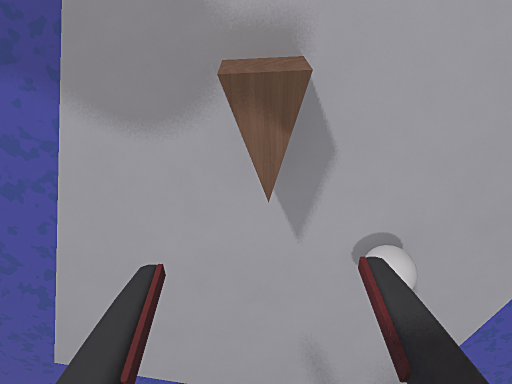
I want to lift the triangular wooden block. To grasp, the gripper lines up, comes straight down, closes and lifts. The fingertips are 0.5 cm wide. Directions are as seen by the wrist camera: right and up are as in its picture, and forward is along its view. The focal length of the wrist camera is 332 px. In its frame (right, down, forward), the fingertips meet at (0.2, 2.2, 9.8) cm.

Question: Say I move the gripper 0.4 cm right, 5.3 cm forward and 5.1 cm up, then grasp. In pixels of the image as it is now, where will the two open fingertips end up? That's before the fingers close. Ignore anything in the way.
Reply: (204, 130) and (330, 125)

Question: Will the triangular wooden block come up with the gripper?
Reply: Yes.

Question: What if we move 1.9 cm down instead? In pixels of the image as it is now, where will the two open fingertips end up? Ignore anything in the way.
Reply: (164, 333) and (357, 326)

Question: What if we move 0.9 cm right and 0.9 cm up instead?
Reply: (195, 239) and (388, 232)

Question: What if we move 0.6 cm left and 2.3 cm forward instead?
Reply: (165, 254) and (322, 248)
